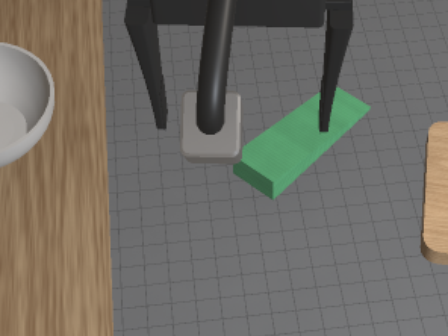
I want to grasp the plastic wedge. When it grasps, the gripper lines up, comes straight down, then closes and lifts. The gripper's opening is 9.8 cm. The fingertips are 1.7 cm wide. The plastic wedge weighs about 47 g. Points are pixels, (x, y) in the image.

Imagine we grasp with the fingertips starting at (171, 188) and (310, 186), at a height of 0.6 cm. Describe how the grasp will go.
A finger catches its edge, and pushes it aside.
